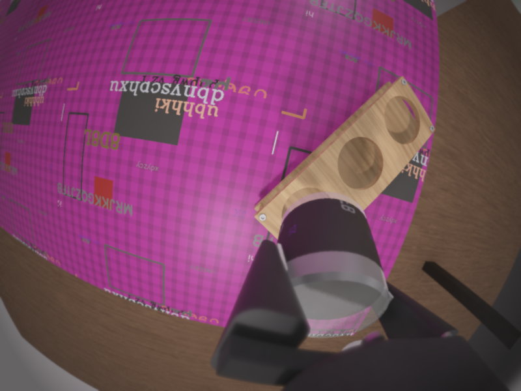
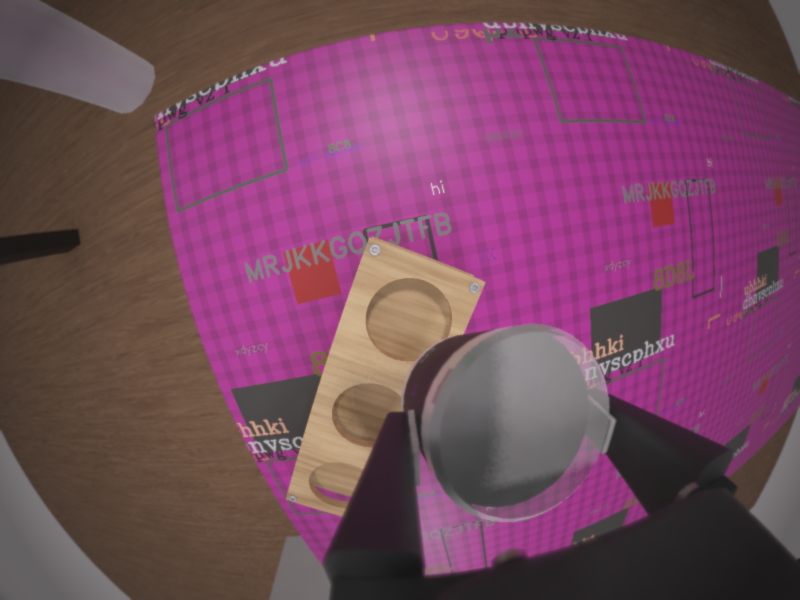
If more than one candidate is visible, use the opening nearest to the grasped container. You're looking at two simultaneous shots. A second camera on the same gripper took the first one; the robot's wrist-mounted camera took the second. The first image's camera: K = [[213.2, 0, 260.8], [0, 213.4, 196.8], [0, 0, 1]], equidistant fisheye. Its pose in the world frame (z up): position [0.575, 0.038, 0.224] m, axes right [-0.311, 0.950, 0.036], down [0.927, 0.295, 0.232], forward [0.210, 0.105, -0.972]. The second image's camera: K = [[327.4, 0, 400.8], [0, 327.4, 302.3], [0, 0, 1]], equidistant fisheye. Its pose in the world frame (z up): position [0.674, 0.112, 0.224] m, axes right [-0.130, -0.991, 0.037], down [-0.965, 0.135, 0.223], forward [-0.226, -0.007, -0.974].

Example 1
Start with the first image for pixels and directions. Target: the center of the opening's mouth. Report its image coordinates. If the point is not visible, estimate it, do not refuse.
(308, 214)

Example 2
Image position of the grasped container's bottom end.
(324, 228)

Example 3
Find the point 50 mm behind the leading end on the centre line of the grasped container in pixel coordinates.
(326, 301)

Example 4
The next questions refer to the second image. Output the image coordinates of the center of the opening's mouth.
(409, 321)

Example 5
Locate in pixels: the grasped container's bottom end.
(464, 398)

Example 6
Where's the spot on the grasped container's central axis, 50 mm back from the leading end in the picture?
(522, 424)

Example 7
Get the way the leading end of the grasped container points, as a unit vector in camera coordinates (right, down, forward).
[-0.12, 0.14, 0.98]

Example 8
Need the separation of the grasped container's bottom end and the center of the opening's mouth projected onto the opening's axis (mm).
77.7 mm

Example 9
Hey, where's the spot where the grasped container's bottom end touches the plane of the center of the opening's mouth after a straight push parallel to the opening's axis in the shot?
(437, 336)

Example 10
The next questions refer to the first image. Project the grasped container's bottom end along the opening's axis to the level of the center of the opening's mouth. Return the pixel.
(297, 197)

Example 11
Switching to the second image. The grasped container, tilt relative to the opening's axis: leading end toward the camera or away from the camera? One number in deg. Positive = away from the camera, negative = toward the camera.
18

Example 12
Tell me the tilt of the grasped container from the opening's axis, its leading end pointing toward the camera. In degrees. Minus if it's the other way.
-18

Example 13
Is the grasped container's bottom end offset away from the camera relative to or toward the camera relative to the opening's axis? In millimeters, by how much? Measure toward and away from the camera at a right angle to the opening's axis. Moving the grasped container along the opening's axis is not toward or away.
away, 15.2 mm

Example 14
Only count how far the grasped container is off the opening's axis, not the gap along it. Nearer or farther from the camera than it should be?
farther

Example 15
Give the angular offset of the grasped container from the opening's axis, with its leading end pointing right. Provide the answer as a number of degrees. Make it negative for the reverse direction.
-11

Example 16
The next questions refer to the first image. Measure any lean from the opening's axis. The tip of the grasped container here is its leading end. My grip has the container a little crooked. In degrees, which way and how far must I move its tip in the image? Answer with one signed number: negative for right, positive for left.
13°

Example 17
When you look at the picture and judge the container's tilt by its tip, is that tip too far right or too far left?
The tip is too far right.
